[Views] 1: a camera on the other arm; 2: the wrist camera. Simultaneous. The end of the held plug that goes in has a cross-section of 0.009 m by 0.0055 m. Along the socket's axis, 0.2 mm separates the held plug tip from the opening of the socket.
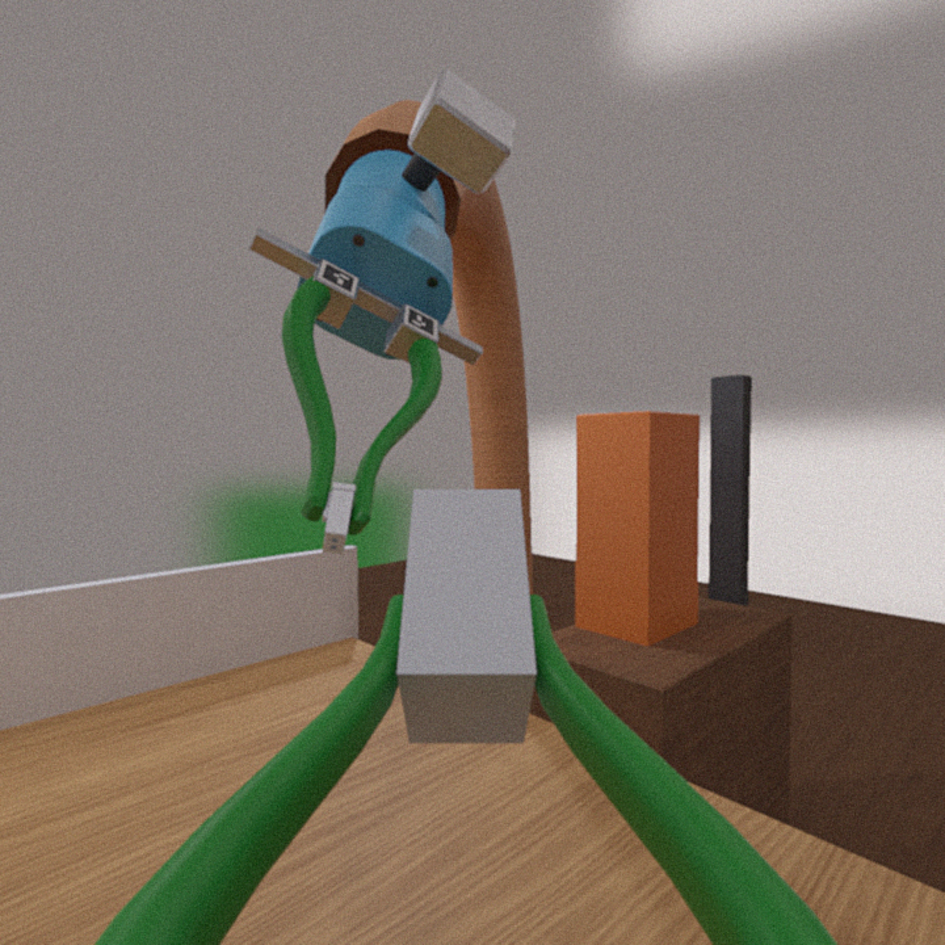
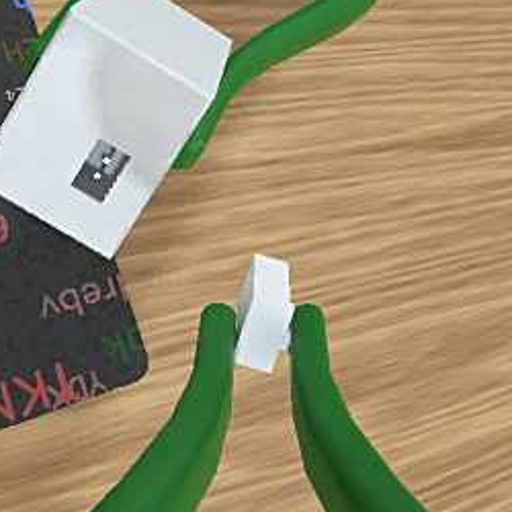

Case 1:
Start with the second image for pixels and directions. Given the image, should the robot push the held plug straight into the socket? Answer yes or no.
No. Twist the held plug 14° clockwise, as seen from its rear end. Shift the held plug 29.4 mm left and 10.5 mm toward the camera. Then push it straight in.
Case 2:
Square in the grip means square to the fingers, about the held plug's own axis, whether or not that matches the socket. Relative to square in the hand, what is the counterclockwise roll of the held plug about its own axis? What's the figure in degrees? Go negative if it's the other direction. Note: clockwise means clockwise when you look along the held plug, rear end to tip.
-18
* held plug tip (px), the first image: [334, 543]
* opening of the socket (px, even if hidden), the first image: [452, 540]
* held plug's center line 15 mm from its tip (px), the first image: [341, 502]
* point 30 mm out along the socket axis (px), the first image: [453, 461]
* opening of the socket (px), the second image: [100, 171]
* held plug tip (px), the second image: [262, 281]
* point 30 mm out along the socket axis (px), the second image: [52, 249]
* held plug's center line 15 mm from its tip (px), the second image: [262, 328]
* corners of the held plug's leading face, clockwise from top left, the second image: [255, 252], [288, 262], [270, 310], [237, 301]
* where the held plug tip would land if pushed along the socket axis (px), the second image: [262, 281]
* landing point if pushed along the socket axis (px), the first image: [334, 544]
